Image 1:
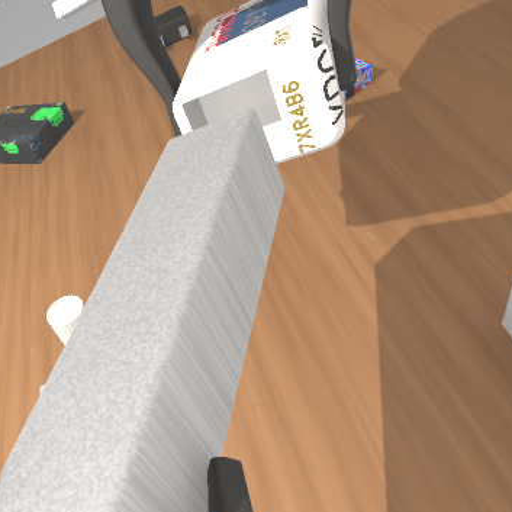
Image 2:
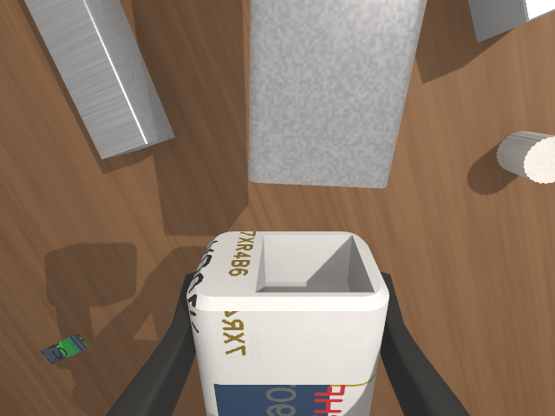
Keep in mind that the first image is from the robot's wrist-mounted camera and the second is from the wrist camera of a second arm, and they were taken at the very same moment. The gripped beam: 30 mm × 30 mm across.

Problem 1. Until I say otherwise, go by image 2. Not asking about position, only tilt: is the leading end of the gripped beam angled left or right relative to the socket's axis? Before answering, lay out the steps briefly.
Leading end at (311, 164)
30 mm back along its center line: (325, 27)
If it were straight, that would be at (316, 27)
The difference has a component of 9.4 px right
At about 4.74 px/mm, that's 9.4 / 4.74 = 2.0 mm
Its back end leans asin(2.0 / 30) = 4° that way, so its leading end points left
=> Left
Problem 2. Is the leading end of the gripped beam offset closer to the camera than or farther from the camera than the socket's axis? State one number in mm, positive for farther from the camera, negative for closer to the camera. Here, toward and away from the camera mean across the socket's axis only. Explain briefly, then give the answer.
Image 2: leading end at (311, 164), socket at (310, 259)
Image 1: leading end at (225, 166), socket at (236, 127)
Let g be the gap along the axis, d the offset away from image 2's camera, and s the offset to the right in image 2
s ≈ -0.7 mm
In image 2 it looks 23.7 mm out along the axis: 0.84 g + 0.55 d = 23.7
In image 1 it looks 11.8 mm out along the axis: 0.47 g + 0.79 d + 0.4 s = 11.8
Solving: g = 29.8 mm, d = -2.4 mm
=> -2.4
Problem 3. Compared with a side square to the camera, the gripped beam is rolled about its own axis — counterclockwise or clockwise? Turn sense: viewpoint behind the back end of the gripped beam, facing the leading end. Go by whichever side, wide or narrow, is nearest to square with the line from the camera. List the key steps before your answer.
Across its leading end, its midline runs from (252, 161) to (369, 167)
Square to the camera, that would run from (253, 158) to (371, 169)
So it's rolled about 8° counterclockwise
=> Counterclockwise
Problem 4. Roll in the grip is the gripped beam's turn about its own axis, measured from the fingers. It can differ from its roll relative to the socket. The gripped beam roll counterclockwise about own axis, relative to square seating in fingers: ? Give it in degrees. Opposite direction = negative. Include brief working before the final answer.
Across its leading end, its midline runs from (252, 161) to (369, 167)
Square in the fingers, that would run from (262, 153) to (369, 177)
So it's rolled about 33° counterclockwise
=> 33
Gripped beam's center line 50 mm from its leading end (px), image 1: (188, 268)
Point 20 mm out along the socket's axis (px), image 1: (229, 157)
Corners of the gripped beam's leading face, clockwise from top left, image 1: (164, 141), (254, 105), (286, 191), (202, 215)
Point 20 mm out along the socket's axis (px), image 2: (313, 197)
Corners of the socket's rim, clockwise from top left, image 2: (263, 234), (352, 234), (374, 292), (255, 292)
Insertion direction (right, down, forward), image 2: [0.00, 0.91, 0.41]
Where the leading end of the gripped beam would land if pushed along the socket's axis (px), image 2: (308, 263)
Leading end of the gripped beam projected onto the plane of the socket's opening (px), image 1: (236, 120)
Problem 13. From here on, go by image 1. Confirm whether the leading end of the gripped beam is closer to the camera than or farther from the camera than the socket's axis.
Closer
